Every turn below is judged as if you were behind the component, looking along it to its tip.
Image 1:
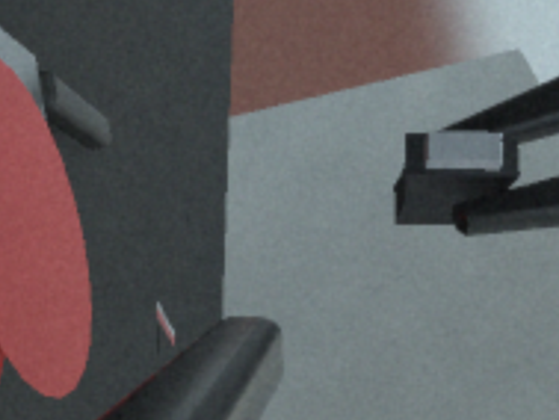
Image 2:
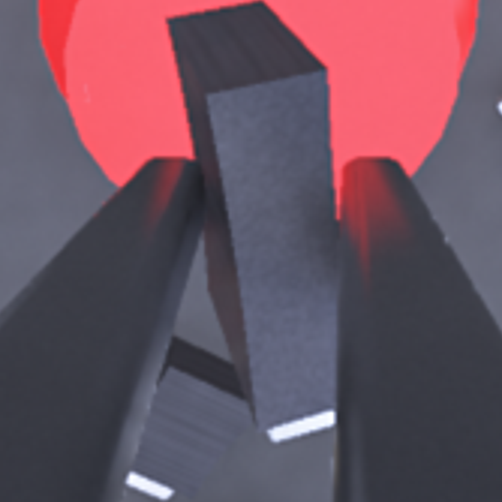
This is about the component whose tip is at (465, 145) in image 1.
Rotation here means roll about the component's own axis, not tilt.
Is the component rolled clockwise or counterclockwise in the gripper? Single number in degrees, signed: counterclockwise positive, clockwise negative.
17

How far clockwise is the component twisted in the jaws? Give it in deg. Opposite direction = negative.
-17
